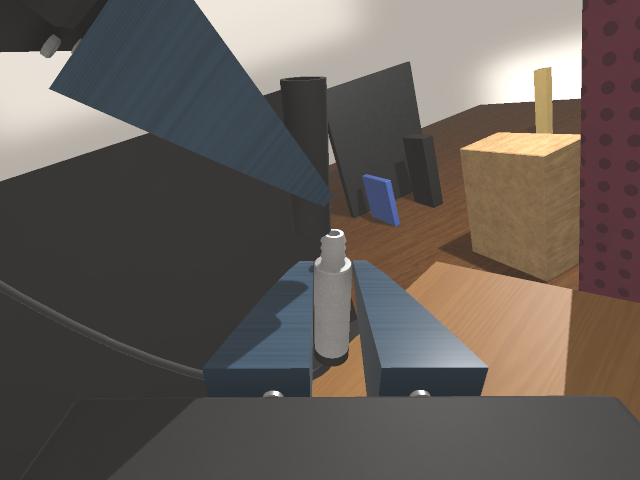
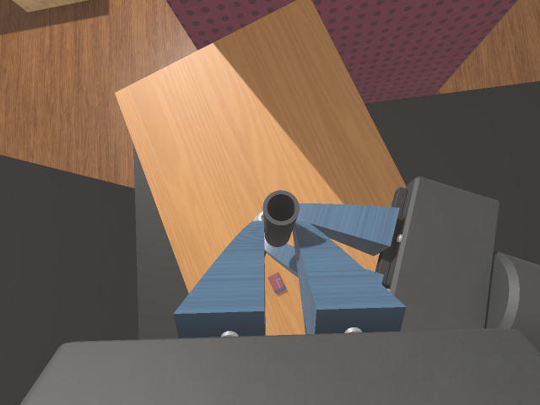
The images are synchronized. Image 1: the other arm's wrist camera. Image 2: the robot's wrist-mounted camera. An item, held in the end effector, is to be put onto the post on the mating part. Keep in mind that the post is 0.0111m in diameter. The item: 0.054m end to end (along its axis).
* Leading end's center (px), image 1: (311, 230)
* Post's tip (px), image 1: (333, 233)
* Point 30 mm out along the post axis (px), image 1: (334, 164)
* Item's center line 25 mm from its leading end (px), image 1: (308, 168)
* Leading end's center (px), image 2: (277, 234)
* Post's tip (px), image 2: (265, 217)
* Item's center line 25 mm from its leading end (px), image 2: (278, 224)
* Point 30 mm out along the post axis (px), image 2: (264, 200)
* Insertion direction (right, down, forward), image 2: [0.00, 0.34, 0.94]
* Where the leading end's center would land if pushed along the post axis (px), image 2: (277, 237)
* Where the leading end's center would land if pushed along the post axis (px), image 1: (312, 245)
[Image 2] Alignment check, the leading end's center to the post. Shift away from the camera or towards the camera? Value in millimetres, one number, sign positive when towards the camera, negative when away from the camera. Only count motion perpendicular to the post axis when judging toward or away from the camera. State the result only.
-11.9
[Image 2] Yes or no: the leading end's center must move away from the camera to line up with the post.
Yes
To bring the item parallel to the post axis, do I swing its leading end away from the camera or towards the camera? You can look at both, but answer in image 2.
Towards
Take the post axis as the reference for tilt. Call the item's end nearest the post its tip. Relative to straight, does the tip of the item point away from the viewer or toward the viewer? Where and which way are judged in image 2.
away
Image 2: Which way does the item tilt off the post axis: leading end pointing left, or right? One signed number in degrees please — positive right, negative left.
0
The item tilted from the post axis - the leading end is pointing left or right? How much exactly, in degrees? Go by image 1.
2 degrees right
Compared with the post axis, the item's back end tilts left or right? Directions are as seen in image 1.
Left
